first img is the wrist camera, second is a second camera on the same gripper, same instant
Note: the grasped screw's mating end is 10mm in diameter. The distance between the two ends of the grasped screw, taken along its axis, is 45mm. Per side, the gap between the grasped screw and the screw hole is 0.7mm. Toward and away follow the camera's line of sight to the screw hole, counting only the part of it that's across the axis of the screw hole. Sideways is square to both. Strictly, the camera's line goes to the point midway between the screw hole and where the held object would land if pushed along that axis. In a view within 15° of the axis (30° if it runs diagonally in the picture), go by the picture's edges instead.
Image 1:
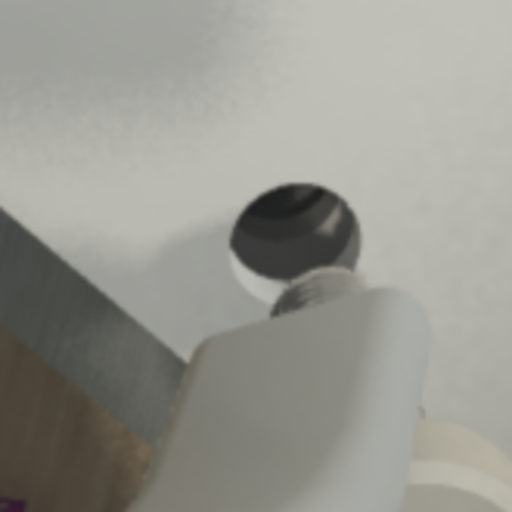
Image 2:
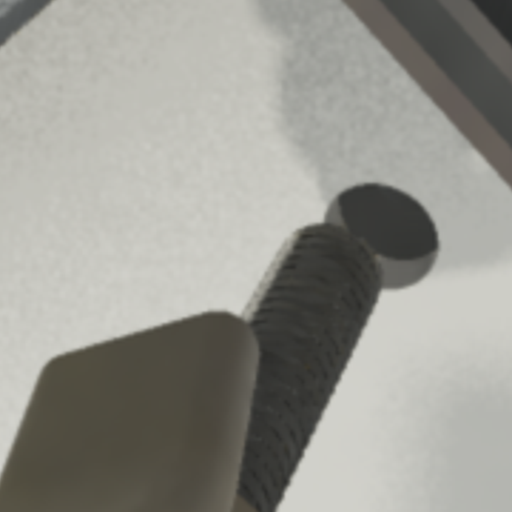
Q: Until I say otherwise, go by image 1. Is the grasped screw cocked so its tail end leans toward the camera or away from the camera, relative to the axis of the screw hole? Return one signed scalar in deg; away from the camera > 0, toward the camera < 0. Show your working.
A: If it were straight, the grasped screw would be seen about 25° from end-on
It's seen about 24° from end-on
Its tail end leans 25 - 24 = 1° toward the camera, so its leading end points away from the camera
Answer: -1
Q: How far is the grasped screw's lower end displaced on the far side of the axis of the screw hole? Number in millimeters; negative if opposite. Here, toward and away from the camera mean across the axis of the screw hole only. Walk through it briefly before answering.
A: Image 1: leading end at (327, 322), screw hole at (295, 244)
Image 2: leading end at (332, 268), screw hole at (380, 237)
Let g be the gap along the axis, d the offset away from image 1's camera, and s the offset to the right in image 1
s ≈ 1.1 mm
In image 1 it looks 6.7 mm out along the axis: 0.39 g + 0.92 d - 0.01 s = 6.7
In image 2 it looks 4.4 mm out along the axis: 0.57 g - 0.68 d + 0.47 s = 4.4
Solving: g = 10.3 mm, d = 2.9 mm
Answer: 2.9
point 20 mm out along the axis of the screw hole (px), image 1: (318, 345)
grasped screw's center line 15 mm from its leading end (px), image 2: (277, 370)
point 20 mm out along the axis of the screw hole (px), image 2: (317, 359)
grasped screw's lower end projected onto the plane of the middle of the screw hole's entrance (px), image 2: (363, 210)
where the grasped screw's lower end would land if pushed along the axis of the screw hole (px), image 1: (315, 271)
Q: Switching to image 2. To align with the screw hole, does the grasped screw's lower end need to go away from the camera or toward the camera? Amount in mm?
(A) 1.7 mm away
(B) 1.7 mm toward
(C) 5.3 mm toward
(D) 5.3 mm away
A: A
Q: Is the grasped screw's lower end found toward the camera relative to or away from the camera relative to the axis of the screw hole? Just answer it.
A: toward
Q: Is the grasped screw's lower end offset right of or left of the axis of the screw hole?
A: left
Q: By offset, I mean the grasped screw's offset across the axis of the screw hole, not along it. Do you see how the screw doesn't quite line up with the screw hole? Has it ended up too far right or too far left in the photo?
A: It's ended up too far left.
